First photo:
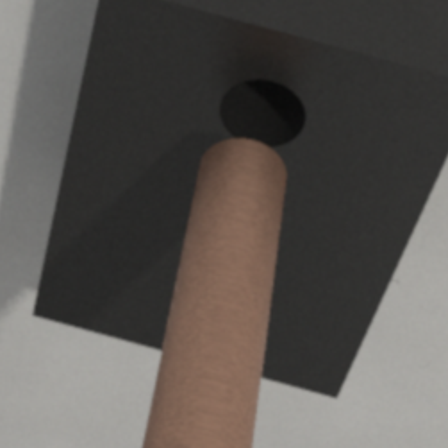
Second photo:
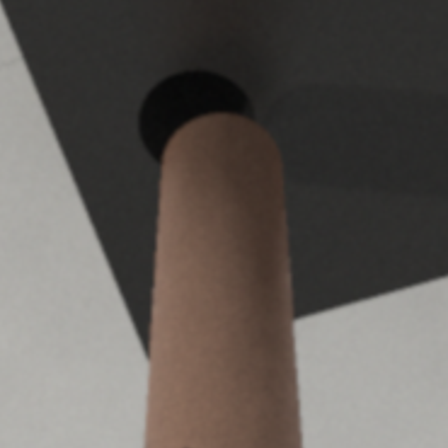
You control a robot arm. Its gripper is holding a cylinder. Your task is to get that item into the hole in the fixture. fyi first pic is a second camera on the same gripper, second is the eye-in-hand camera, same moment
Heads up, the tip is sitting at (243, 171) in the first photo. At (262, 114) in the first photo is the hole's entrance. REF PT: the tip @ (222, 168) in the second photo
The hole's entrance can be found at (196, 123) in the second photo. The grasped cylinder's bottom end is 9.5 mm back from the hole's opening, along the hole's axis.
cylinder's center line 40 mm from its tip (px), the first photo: (200, 428)
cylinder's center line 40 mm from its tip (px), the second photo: (223, 406)
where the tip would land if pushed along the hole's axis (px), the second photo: (222, 125)
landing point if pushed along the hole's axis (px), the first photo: (251, 125)

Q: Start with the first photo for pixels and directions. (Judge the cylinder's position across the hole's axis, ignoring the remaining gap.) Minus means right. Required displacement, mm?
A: -1 mm

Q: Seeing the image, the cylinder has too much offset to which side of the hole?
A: The left

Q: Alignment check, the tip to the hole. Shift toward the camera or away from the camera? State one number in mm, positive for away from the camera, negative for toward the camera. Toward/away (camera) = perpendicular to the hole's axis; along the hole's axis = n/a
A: -2

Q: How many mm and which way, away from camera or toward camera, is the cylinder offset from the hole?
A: 2 mm away from the camera.

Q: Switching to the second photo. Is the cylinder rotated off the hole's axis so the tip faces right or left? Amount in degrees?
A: left, 0.4 degrees
